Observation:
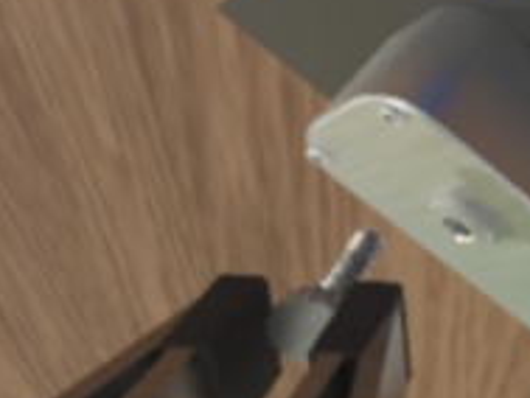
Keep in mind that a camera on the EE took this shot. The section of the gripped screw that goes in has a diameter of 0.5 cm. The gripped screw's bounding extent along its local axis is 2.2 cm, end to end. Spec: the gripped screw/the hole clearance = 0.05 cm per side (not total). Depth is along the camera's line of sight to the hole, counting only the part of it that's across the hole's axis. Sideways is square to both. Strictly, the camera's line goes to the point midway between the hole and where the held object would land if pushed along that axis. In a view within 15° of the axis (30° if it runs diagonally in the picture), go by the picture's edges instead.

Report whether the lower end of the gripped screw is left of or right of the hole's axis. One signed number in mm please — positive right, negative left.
-11.1

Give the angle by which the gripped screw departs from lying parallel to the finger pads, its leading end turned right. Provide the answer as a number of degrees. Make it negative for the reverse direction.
0

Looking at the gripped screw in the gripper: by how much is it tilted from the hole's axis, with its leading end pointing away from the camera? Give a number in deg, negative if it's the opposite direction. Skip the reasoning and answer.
27

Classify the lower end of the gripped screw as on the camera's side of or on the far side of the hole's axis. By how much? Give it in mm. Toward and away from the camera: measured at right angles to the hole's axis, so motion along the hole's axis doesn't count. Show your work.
Leading end at (369, 240), hole at (456, 229)
Gap along the axis ≈ 12.5 mm
Pushed straight in, it lands at (413, 182)
Its miss has a component of 18.5 px towards the camera
Scale that way ≈ 2.45 px/mm
Offset = 18.5 / 2.45 = 7.6 mm
So: camera's side, 7.6 mm

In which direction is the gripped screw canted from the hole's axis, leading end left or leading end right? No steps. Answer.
left

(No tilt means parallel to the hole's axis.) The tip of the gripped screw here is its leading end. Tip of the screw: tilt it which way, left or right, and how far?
3° to the right

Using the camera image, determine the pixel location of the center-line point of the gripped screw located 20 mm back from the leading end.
(314, 322)

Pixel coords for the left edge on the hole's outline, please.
(442, 221)

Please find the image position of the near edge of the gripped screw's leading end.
(376, 230)

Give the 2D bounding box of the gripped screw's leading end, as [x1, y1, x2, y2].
[354, 228, 384, 252]

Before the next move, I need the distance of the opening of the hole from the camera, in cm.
19.3 cm

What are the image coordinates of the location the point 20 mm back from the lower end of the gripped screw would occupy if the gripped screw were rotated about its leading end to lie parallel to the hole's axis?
(287, 347)
